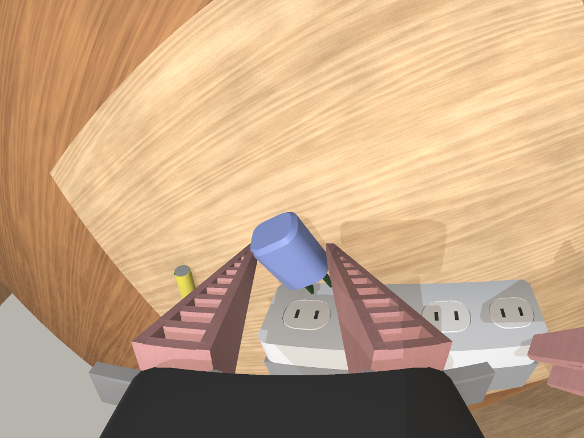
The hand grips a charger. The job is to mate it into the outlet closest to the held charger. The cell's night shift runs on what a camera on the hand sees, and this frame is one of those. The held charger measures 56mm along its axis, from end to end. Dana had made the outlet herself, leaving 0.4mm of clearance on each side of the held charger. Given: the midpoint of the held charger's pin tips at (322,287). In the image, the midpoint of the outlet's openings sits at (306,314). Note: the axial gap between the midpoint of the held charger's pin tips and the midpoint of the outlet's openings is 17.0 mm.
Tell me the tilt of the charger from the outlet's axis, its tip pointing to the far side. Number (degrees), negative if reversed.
8
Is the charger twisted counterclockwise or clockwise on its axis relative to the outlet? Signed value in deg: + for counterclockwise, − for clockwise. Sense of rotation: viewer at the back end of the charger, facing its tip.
11
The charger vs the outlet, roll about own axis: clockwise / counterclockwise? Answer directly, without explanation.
Counterclockwise
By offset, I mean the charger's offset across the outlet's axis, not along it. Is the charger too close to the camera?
No.
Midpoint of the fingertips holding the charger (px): (291,250)
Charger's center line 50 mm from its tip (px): (277,237)
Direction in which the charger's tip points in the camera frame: [0.52, 0.64, 0.57]
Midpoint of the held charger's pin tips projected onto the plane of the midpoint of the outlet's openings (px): (325,305)
